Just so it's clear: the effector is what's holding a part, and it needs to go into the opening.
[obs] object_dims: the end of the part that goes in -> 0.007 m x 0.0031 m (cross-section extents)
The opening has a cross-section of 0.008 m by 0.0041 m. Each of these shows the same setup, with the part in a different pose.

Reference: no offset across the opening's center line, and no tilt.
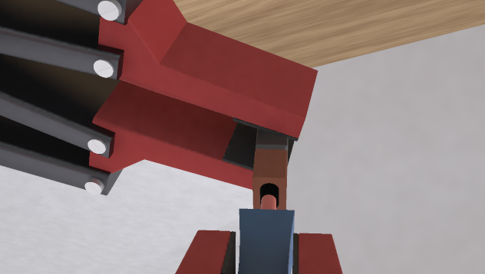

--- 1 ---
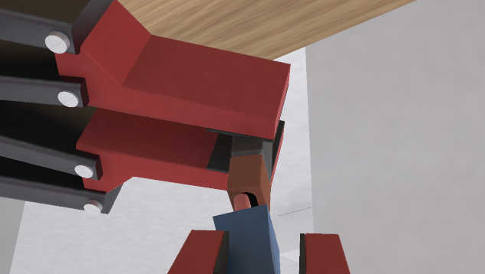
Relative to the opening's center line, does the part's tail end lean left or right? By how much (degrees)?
Right, 10.0°

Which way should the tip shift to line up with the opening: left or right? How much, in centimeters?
Right, 0.12 cm

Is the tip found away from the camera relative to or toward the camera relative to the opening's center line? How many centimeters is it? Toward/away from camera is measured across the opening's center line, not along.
Toward, 0.05 cm

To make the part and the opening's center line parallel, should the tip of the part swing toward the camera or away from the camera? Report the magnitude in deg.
Toward, 2.9°

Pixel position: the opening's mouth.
(248, 204)

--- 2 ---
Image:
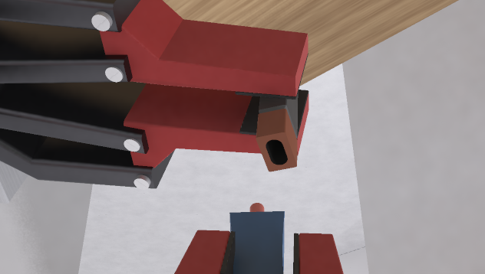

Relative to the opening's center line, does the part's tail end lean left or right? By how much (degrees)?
Right, 4.0°

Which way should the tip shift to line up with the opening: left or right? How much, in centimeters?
Right, 0.34 cm

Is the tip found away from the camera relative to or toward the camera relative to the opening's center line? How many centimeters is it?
Away, 0.21 cm

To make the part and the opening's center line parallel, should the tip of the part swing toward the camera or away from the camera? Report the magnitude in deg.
Toward, 7.7°

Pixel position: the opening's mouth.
(276, 152)

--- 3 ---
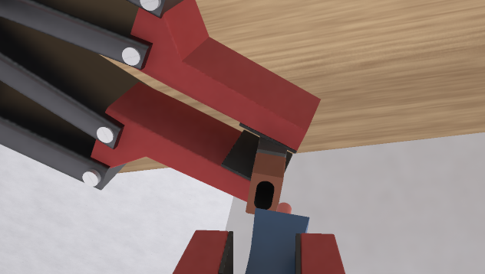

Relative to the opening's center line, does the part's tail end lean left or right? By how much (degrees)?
Left, 2.8°

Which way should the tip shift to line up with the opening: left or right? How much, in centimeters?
Left, 0.47 cm

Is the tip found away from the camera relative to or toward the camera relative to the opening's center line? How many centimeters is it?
Toward, 0.21 cm

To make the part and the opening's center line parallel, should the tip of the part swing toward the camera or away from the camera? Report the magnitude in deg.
Away, 4.9°

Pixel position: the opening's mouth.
(264, 195)

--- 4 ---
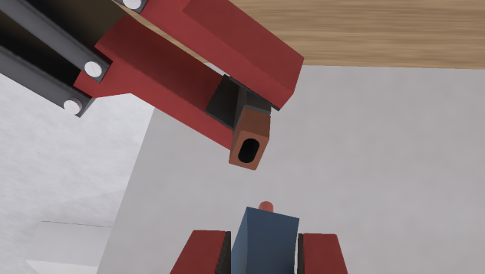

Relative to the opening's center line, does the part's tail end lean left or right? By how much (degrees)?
Right, 1.3°

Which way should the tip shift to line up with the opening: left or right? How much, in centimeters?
Left, 0.46 cm

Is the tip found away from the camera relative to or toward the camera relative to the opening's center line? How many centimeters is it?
Toward, 0.13 cm

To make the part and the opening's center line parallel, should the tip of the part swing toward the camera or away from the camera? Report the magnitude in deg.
Toward, 4.8°

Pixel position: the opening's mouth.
(248, 150)

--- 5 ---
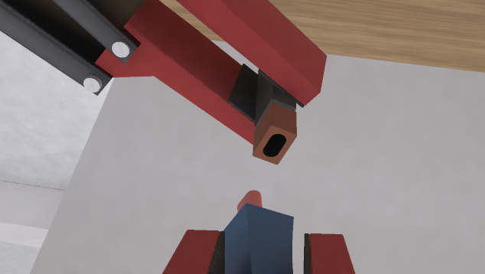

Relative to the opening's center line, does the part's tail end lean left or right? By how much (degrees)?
Right, 6.3°

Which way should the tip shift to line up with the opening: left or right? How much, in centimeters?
Right, 0.52 cm

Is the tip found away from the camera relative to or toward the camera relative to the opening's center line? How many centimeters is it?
Toward, 0.57 cm

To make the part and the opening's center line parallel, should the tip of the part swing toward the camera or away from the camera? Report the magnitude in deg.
Away, 4.1°

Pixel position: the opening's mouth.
(274, 145)

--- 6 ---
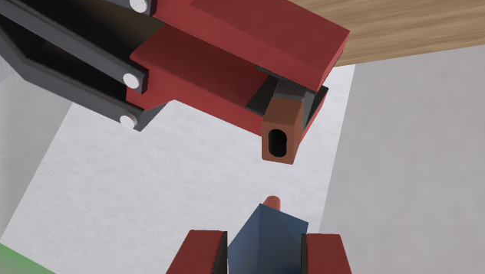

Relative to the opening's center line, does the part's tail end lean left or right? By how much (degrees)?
Right, 11.0°

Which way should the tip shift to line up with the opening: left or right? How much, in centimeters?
Left, 0.27 cm

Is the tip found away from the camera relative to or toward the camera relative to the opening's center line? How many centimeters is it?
Away, 0.78 cm

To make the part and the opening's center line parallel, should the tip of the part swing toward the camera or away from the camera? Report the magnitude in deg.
Toward, 3.3°

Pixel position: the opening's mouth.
(277, 143)

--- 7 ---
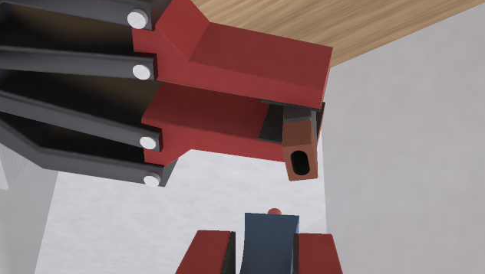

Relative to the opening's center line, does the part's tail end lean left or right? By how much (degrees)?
Left, 2.1°

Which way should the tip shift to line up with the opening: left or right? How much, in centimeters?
Right, 0.54 cm

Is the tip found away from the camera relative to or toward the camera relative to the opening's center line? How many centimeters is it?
Toward, 0.03 cm

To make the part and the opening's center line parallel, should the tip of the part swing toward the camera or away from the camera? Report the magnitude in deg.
Toward, 11.5°

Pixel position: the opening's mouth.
(300, 163)
